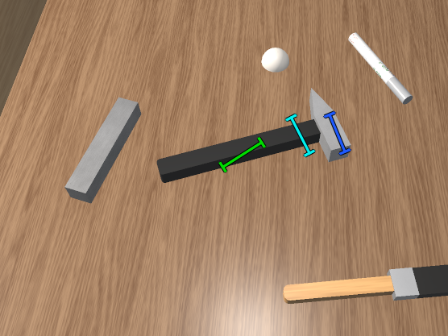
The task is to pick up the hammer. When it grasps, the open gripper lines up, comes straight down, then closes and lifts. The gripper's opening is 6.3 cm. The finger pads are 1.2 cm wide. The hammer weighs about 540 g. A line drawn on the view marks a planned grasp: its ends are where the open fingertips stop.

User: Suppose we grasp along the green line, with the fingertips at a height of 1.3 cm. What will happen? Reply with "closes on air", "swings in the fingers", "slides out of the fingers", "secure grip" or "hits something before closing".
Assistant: hits something before closing
